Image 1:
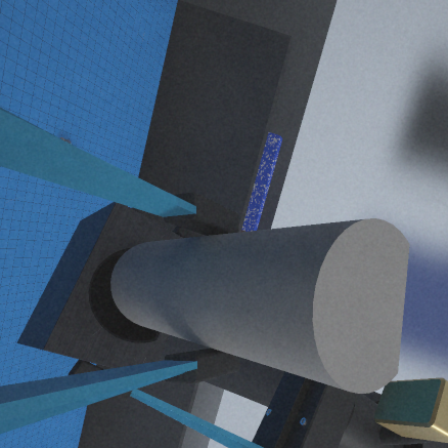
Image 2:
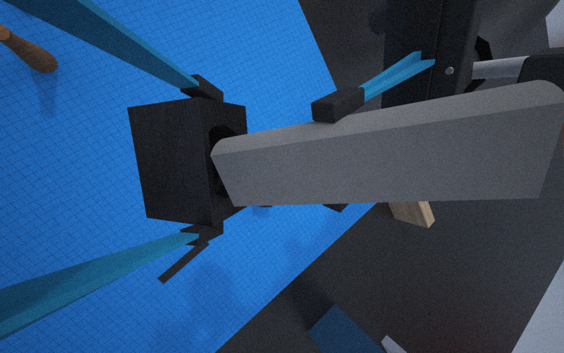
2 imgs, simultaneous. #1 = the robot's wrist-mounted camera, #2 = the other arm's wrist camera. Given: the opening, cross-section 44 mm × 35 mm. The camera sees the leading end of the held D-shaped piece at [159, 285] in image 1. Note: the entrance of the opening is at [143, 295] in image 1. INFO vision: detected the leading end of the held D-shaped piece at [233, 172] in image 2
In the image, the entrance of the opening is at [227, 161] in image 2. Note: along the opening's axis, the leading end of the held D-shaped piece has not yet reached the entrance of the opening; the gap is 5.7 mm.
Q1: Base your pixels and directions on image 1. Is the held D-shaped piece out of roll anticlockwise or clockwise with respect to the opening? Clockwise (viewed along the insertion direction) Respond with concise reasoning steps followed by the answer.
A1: Across its tip, its midline runs from [156, 328] to [162, 242]
Matched to the opening, that would run from [140, 325] to [177, 247]
So it's rolled about 20° anticlockwise
Answer: anticlockwise
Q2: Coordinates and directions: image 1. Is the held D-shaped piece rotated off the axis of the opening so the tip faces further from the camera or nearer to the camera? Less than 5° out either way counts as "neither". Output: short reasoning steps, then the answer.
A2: If it were straight, the held D-shaped piece would be seen about 24° from end-on
It's seen about 21° from end-on
Its rear end leans 24 - 21 = 3° nearer to the camera, so its tip points further from the camera
Answer: neither
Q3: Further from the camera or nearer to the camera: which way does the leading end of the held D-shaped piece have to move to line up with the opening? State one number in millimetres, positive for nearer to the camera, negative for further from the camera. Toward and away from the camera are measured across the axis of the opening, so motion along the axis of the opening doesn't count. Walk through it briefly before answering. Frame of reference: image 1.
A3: Image 1: tip at [159, 285], opening at [143, 295]
Image 2: tip at [233, 172], opening at [227, 161]
Let g be the gap along the axis, d the offset away from image 1's camera, and s the offset downward in image 1
s ≈ -3.9 mm
In image 1 it looks 7.2 mm out along the axis: 0.37 g + 0.93 d + 0.02 s = 7.2
In image 2 it looks 3.4 mm out along the axis: 0.8 g - 0.47 d - 0.37 s = 3.4
Solving: g = 5.7 mm, d = 5.6 mm
Answer: +5.6
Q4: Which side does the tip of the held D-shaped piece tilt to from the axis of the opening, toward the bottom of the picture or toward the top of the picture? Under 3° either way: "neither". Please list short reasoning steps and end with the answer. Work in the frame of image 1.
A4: Tip at [159, 285]
50 mm back along its center line: [210, 290]
If it were straight, that would be at [215, 278]
The difference has a component of 11.6 px toward the bottom of the picture
At about 2.56 px/mm, that's 11.6 / 2.56 = 4.5 mm
Its rear end leans asin(4.5 / 50) = 5° that way, so its tip points toward the top of the picture
Answer: up
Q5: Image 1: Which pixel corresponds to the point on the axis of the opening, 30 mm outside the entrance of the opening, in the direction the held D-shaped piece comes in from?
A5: [172, 292]
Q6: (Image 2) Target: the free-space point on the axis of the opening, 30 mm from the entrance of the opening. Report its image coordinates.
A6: [270, 161]
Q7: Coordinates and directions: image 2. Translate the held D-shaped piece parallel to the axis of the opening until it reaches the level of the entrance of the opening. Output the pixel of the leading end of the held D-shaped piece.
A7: [225, 172]
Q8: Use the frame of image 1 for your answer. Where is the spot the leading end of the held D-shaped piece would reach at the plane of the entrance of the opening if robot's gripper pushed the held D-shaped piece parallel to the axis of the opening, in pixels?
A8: [154, 285]
